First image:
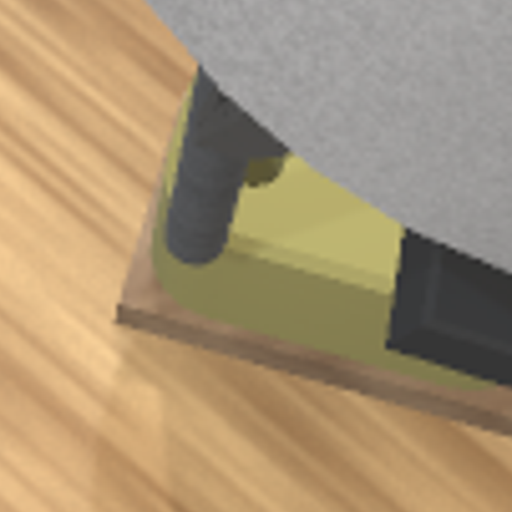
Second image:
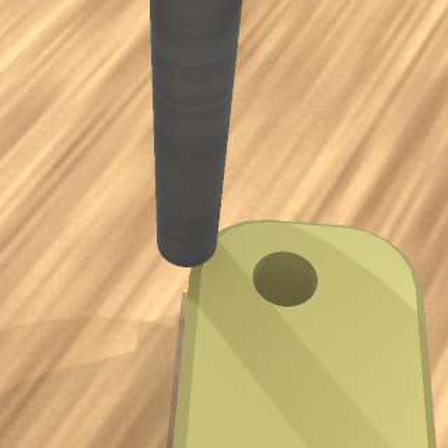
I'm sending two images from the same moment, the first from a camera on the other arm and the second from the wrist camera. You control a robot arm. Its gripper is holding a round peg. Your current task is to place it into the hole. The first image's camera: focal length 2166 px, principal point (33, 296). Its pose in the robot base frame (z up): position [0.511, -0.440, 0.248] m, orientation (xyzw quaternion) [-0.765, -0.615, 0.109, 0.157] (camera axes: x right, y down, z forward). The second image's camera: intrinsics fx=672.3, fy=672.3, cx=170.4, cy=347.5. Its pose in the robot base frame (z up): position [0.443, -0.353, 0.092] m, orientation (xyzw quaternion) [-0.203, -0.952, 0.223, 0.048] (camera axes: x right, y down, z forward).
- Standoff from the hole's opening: 0.6 mm
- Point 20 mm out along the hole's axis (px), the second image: (319, 159)
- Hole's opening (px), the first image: (252, 156)
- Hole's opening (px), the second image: (285, 278)
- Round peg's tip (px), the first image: (195, 236)
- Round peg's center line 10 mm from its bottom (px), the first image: (204, 199)
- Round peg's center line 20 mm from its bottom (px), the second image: (191, 115)
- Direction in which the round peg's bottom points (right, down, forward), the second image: [0.00, 0.44, 0.90]
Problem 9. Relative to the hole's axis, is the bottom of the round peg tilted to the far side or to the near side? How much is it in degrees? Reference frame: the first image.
0°
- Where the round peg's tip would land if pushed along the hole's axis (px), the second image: (186, 245)
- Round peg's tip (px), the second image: (187, 242)
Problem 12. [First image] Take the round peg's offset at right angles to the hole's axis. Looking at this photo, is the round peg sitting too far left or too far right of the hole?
It's sitting too far left.
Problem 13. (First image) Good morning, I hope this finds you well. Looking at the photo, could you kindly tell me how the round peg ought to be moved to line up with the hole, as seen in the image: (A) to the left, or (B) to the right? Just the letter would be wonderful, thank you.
B
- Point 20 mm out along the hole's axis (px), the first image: (274, 74)
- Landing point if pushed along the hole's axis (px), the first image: (194, 238)
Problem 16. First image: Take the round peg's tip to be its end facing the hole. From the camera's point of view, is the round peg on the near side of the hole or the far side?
The near side.
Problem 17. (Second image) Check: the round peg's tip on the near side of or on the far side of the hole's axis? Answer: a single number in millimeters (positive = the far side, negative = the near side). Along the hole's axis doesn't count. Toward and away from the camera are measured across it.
2.7
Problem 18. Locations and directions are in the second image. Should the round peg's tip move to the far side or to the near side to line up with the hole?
Near side
